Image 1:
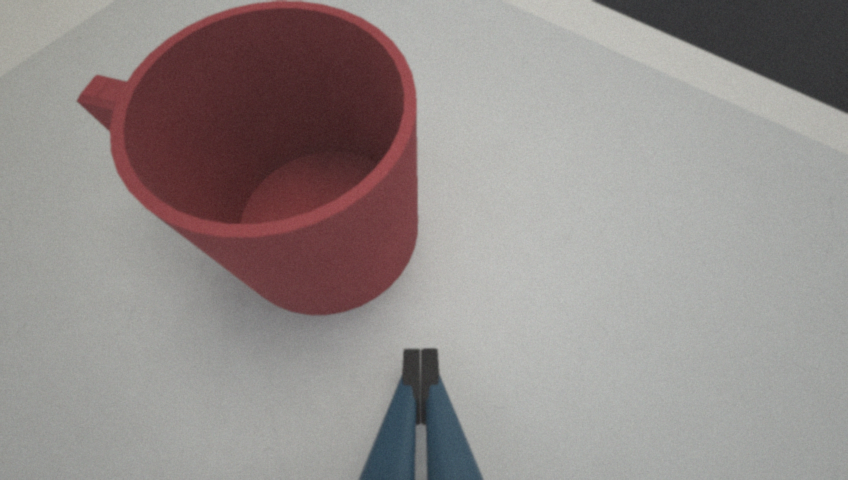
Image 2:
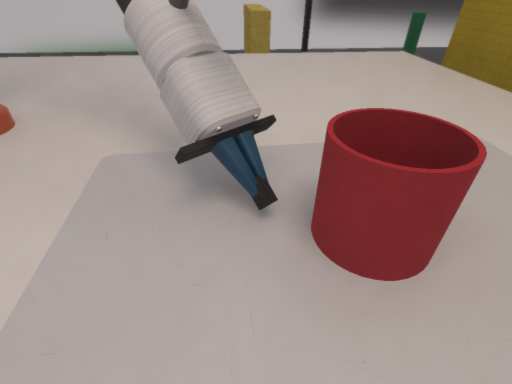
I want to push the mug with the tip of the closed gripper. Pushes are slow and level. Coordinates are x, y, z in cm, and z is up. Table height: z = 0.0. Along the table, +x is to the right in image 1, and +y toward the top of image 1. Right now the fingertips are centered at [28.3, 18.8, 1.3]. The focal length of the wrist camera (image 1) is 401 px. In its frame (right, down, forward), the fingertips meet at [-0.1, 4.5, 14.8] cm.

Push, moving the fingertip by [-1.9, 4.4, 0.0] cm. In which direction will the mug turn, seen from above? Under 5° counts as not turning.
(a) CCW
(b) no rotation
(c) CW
a
